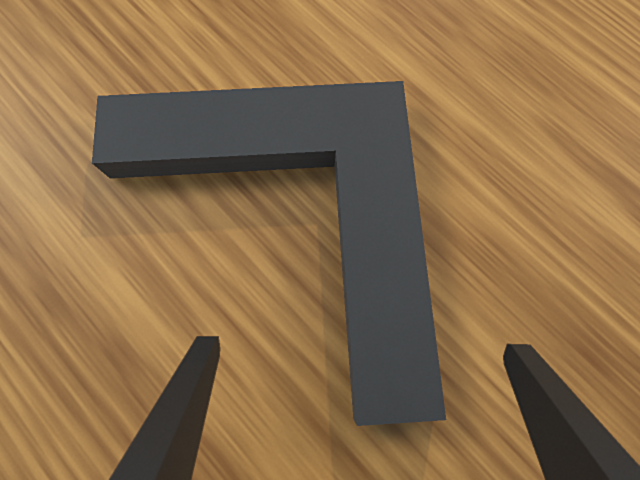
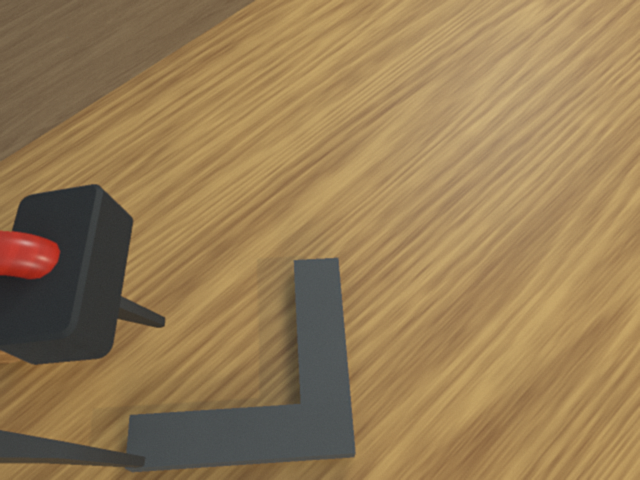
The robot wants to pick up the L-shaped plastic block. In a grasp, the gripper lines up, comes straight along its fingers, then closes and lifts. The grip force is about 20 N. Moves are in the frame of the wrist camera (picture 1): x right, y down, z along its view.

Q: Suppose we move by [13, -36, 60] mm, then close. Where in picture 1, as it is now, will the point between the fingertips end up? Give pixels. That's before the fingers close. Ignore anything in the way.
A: [381, 206]

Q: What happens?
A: It's held firmly, and lifts cleanly.
